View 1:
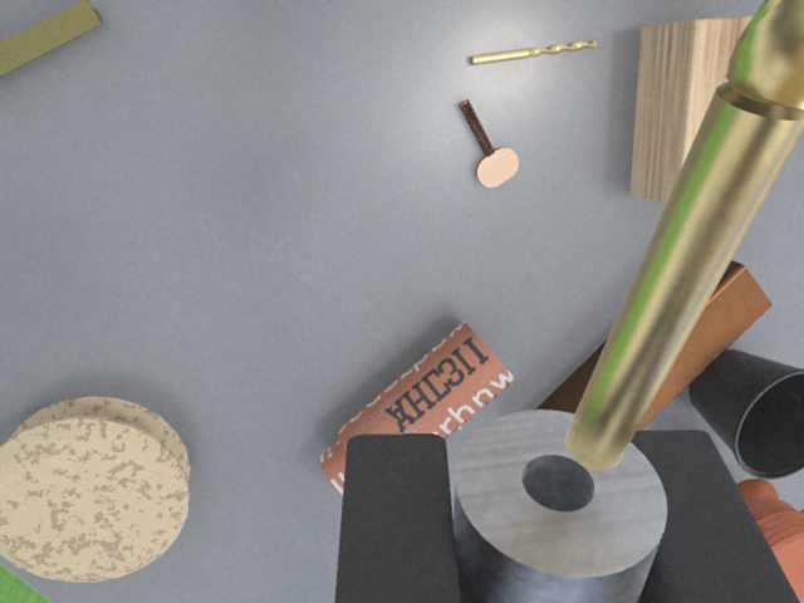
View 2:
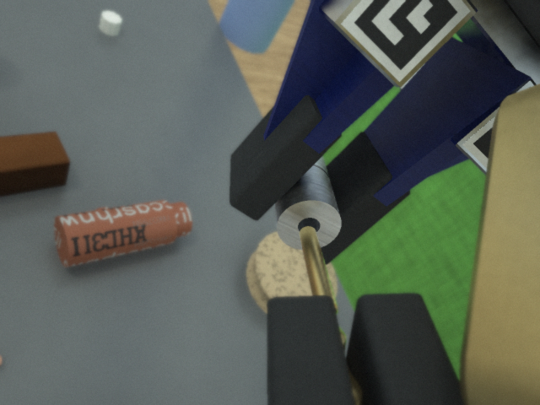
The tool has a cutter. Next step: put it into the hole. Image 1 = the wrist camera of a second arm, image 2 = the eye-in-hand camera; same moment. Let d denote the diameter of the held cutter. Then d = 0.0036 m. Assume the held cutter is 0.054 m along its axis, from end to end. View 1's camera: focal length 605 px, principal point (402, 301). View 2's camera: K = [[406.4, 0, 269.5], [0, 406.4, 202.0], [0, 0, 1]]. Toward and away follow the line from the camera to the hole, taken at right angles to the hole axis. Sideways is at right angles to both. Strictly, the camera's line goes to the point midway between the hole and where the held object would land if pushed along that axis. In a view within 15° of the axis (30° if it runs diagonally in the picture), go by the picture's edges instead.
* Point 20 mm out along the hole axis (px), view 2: (321, 297)
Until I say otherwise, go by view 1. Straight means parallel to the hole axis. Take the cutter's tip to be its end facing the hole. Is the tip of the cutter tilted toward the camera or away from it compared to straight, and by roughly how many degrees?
Away from the camera, 5°
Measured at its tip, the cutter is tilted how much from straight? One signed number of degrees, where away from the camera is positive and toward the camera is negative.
+5°
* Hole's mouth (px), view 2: (309, 226)
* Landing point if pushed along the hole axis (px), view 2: (305, 221)
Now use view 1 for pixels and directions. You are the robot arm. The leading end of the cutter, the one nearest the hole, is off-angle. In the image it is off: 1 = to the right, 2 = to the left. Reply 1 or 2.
2
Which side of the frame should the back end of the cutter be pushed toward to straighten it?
Left
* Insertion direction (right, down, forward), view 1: [0.01, 0.83, 0.56]
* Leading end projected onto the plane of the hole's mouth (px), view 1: (582, 487)
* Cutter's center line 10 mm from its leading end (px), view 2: (314, 260)
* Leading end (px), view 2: (307, 232)
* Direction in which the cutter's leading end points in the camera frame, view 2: [-0.05, -0.46, 0.89]
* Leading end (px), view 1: (591, 450)
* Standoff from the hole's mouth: 3.8 mm
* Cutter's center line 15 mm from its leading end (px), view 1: (678, 272)
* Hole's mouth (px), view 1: (558, 481)
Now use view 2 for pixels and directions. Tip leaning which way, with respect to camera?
Away from the camera.
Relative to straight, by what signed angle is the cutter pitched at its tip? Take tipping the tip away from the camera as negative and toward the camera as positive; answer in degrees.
-9°
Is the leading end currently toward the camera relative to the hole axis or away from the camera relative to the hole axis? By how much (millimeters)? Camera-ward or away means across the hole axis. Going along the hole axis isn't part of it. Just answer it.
Toward, 1.6 mm
